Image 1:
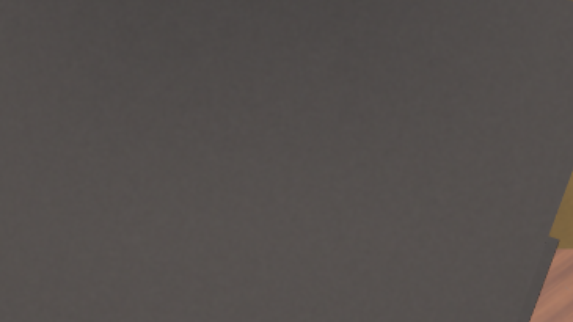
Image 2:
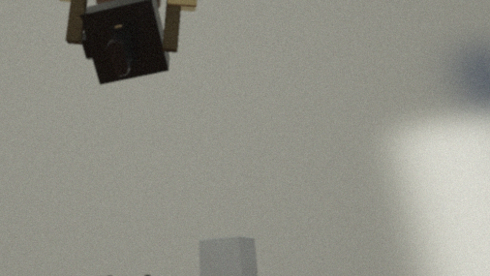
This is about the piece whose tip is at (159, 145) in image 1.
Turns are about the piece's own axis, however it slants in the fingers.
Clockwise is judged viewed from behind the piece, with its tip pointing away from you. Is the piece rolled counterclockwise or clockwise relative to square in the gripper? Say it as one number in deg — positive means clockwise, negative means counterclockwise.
17

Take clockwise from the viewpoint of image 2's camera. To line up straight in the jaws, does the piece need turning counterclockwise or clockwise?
clockwise

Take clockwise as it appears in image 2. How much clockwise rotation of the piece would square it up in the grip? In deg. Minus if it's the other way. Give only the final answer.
17
